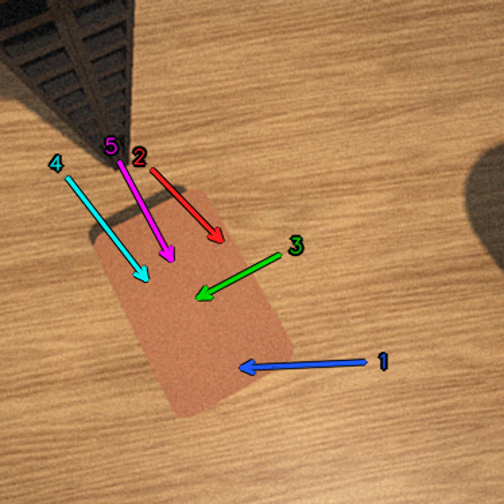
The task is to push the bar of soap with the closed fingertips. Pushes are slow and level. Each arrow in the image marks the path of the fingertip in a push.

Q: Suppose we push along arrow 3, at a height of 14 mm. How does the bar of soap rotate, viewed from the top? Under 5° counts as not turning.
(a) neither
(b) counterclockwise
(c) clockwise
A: a
